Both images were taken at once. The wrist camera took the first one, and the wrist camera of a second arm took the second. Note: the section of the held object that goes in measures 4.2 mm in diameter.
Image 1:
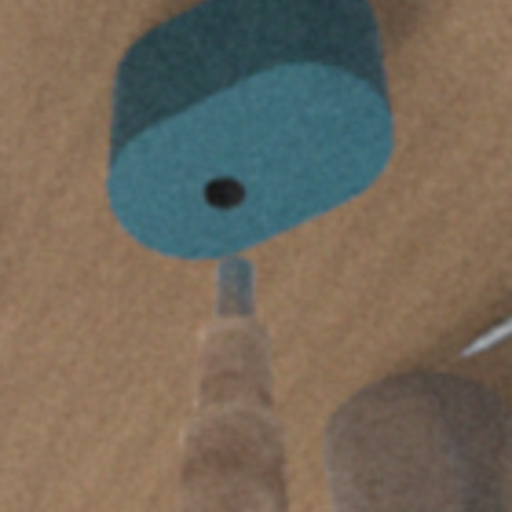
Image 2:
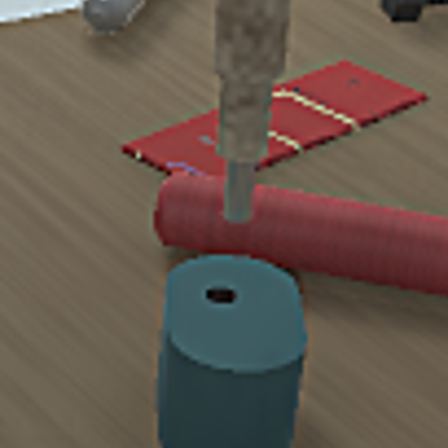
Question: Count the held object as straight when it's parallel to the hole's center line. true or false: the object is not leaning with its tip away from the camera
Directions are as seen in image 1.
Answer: true

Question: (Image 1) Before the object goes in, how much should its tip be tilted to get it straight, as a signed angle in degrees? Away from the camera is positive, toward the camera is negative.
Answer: +3°

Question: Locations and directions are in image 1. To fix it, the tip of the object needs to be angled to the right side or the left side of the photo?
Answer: It needs to be angled to the left side.

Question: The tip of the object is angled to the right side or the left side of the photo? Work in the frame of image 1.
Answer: It is angled to the right side.
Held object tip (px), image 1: (235, 269)
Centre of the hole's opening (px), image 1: (224, 193)
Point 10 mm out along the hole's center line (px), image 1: (225, 252)
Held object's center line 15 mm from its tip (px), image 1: (234, 377)
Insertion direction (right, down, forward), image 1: [-0.01, -0.69, 0.72]
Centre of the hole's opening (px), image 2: (221, 295)
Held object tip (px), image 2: (236, 216)
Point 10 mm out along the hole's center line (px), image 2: (228, 237)
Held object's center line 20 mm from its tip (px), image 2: (247, 86)
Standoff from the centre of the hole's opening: 14 mm
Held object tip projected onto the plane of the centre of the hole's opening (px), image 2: (227, 301)
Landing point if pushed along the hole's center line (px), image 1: (233, 182)

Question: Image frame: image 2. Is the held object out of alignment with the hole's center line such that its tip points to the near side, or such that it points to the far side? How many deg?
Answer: 3 degrees to the near side
